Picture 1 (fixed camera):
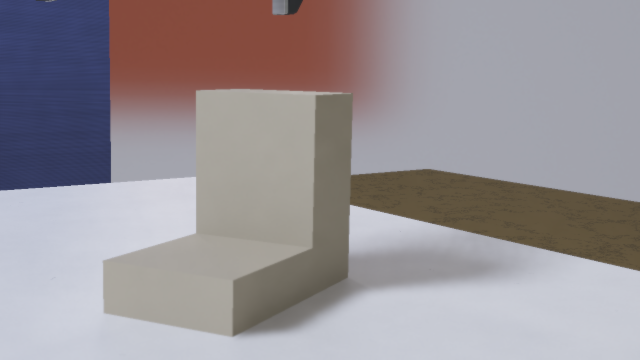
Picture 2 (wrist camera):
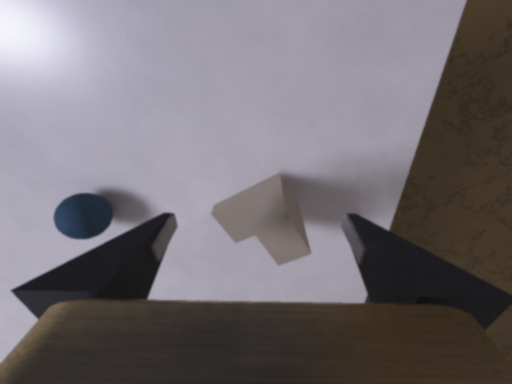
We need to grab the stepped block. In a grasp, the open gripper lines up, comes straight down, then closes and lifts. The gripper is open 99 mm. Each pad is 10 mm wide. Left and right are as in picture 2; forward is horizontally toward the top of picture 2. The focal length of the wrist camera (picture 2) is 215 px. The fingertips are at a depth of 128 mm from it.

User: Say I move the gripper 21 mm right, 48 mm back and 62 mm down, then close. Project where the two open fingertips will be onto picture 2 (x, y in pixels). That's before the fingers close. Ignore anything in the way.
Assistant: (229, 218) and (333, 219)

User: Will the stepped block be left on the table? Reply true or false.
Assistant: false

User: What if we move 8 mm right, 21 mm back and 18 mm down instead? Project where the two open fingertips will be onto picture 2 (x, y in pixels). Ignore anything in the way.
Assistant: (201, 227) and (339, 228)

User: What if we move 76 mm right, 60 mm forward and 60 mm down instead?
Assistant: (298, 97) and (445, 96)
